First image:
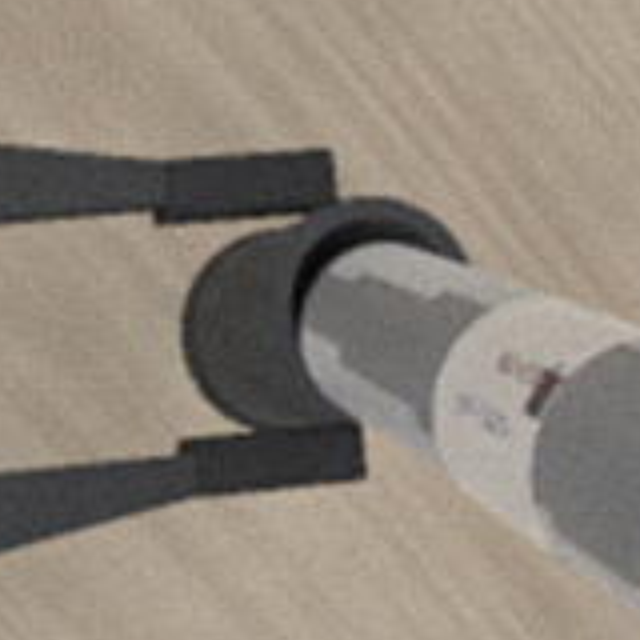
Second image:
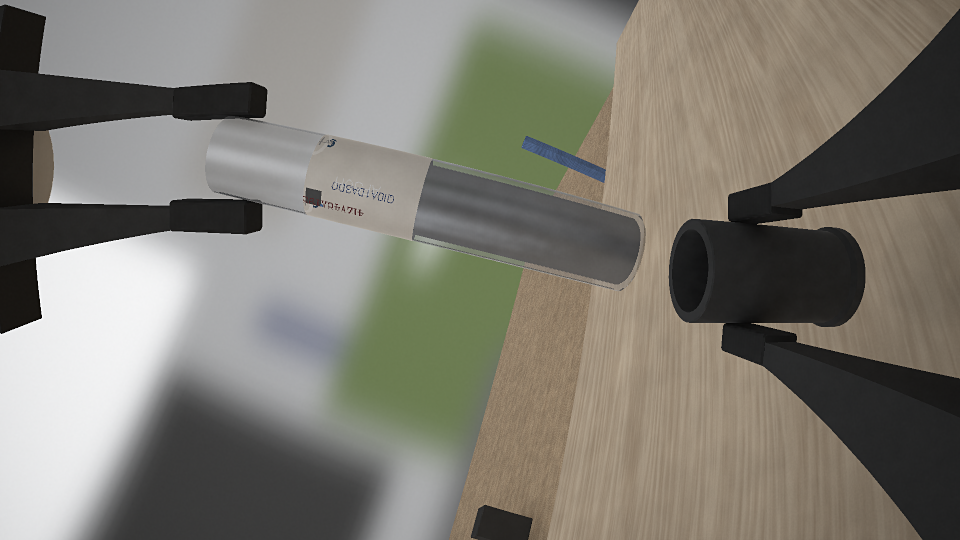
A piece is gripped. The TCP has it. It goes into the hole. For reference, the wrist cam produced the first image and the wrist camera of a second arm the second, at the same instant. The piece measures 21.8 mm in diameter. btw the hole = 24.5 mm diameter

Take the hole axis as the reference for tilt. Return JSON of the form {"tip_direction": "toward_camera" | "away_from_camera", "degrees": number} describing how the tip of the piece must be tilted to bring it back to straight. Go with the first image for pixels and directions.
{"tip_direction": "toward_camera", "degrees": 3}

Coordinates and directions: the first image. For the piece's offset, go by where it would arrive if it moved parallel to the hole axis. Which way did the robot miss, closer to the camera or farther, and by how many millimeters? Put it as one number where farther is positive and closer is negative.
-6.3 mm

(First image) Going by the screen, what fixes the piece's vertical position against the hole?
Bring it higher

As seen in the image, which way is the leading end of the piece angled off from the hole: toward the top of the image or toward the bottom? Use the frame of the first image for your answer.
top

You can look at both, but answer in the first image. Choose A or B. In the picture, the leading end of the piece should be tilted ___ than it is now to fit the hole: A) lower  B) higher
A

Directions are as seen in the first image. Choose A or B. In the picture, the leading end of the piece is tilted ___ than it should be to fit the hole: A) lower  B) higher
B
